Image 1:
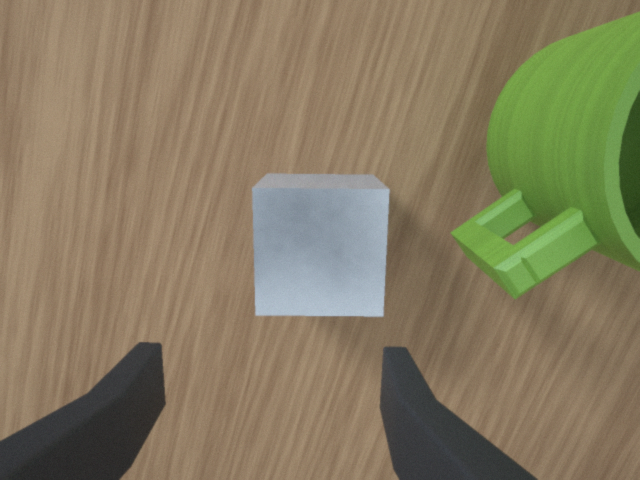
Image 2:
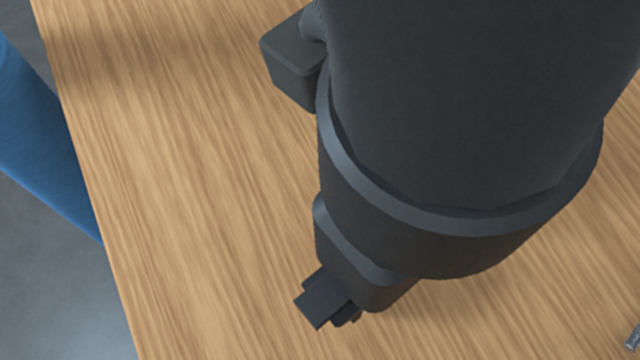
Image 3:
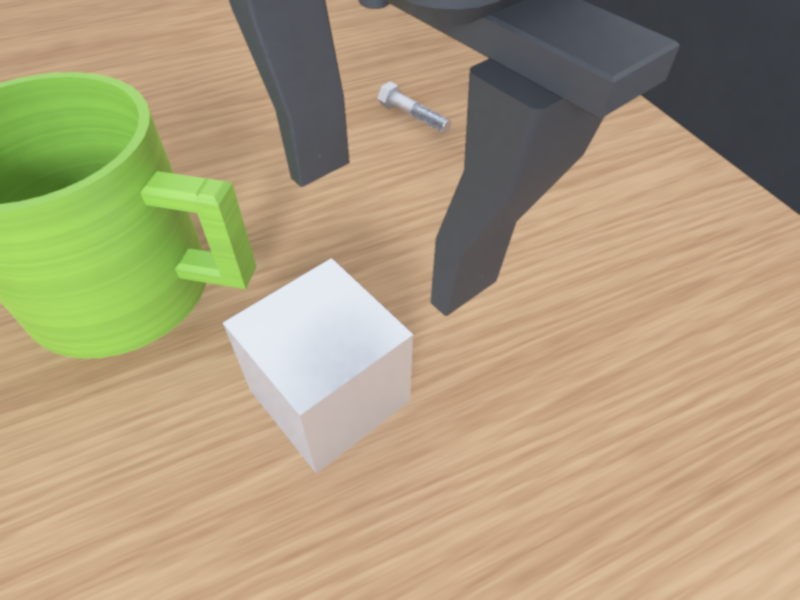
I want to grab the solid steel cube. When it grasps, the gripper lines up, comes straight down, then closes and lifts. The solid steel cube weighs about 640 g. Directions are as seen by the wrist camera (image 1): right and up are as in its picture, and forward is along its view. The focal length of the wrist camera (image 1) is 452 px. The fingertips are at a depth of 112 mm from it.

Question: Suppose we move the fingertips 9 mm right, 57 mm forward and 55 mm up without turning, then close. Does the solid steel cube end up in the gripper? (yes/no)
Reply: yes

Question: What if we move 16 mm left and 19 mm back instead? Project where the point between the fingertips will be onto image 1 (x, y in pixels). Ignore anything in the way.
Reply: (183, 405)

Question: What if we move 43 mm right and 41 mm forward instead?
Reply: (413, 340)

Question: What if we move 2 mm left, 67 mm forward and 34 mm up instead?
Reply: (286, 240)
